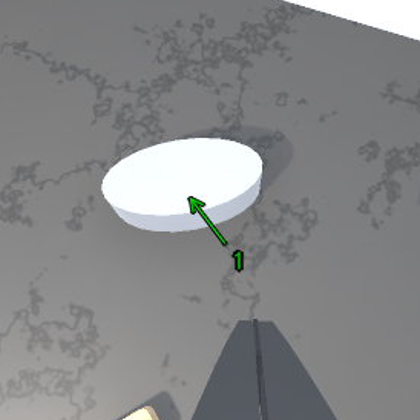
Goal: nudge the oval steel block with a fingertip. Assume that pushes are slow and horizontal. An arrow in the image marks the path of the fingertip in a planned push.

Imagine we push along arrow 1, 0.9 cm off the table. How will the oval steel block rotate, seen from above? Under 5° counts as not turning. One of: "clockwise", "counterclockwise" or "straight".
straight
